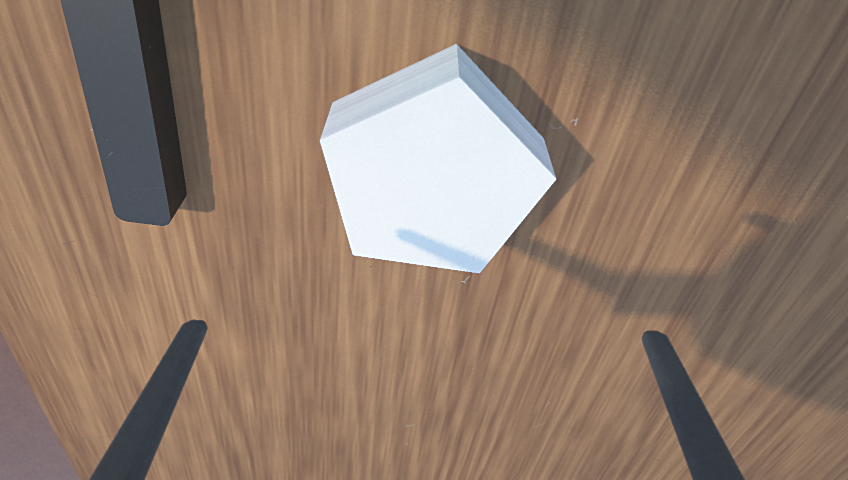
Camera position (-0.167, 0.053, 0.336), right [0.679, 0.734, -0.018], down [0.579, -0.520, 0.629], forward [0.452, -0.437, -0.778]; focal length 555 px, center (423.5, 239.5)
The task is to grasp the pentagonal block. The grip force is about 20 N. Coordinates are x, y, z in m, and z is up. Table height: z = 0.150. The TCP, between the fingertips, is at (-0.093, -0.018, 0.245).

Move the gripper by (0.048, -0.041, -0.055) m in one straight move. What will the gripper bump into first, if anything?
Nothing

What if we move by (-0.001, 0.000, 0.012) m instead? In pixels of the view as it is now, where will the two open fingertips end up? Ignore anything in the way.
(186, 364) and (656, 375)

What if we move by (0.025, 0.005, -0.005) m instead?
(303, 348) and (701, 358)

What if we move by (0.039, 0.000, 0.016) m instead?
(318, 453) and (739, 463)

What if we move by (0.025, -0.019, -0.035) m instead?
(273, 308) and (596, 316)

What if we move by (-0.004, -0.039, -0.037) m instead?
(165, 287) and (494, 295)

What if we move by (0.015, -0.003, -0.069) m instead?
(301, 206) and (600, 212)

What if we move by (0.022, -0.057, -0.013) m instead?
(176, 410) and (503, 418)

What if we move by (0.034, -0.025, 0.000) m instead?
(258, 423) and (622, 432)
